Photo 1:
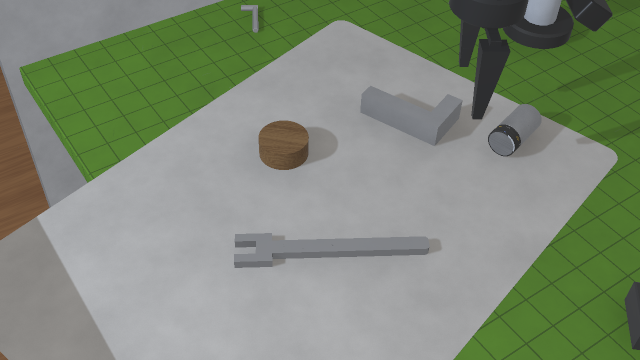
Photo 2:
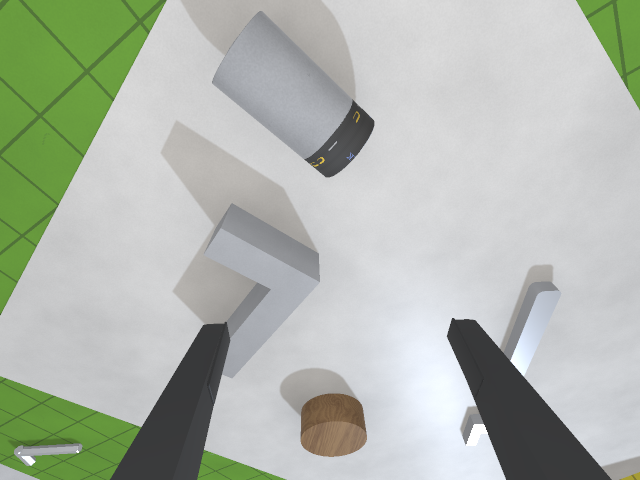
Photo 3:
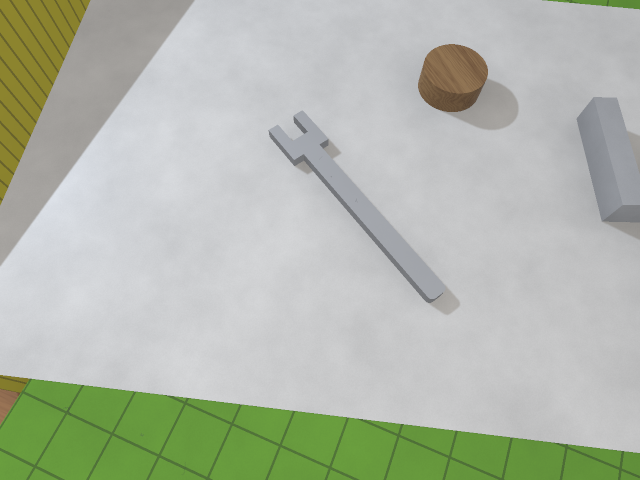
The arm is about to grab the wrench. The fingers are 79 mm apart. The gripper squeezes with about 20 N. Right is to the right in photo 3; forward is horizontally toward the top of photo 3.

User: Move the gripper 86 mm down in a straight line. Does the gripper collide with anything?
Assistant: Yes.
